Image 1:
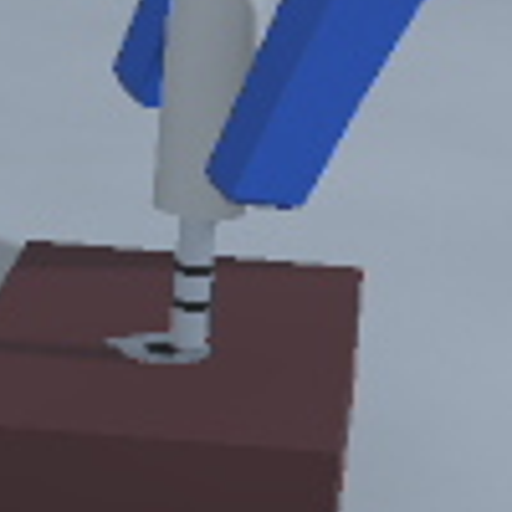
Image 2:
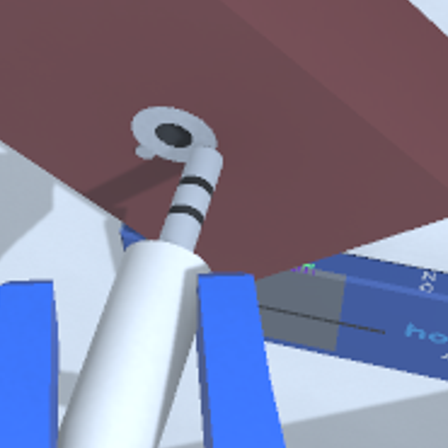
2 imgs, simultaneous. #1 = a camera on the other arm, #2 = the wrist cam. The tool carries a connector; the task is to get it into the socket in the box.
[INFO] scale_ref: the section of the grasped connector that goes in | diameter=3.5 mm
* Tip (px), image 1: [186, 348]
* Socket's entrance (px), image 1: [164, 348]
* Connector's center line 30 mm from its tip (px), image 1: [214, 41]
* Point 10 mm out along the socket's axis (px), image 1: [169, 251]
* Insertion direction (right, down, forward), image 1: [-0.09, 0.94, 0.34]
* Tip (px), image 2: [207, 153]
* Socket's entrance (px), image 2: [174, 135]
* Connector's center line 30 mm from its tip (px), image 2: [117, 413]
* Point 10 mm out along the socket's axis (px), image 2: [146, 217]
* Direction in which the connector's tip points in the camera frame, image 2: [0.31, -0.87, 0.38]
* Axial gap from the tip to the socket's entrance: 1.3 mm
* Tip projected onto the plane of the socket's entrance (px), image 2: [211, 143]
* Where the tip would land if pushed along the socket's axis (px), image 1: [186, 360]
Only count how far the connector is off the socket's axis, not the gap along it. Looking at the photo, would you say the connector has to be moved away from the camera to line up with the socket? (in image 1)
Yes
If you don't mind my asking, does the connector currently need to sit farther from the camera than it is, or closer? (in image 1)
farther
